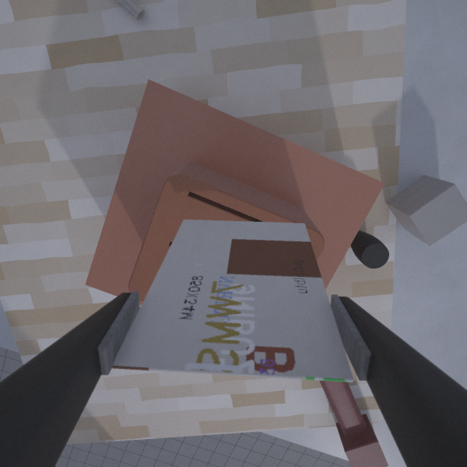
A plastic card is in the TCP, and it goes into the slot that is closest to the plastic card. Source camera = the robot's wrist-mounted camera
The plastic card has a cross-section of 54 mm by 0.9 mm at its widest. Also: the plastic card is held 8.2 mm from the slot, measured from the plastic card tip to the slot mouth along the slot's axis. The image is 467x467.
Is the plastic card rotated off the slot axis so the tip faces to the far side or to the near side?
Near side
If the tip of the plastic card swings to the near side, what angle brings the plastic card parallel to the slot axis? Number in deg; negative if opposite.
-7
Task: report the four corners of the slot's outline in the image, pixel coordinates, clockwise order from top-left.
(189, 191), (297, 235), (295, 239), (188, 195)
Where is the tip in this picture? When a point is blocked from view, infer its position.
(243, 222)
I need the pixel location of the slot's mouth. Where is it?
(243, 216)
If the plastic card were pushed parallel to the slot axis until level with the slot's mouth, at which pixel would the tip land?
(243, 217)
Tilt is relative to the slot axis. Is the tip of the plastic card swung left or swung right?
It's swung right.
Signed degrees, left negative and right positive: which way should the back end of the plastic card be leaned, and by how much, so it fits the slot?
+3°
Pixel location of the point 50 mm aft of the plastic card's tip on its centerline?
(238, 284)
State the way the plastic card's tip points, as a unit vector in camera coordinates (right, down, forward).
[0.07, -0.43, 0.90]
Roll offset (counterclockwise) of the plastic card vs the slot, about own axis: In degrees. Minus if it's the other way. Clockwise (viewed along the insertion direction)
22
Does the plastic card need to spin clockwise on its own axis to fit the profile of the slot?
Yes
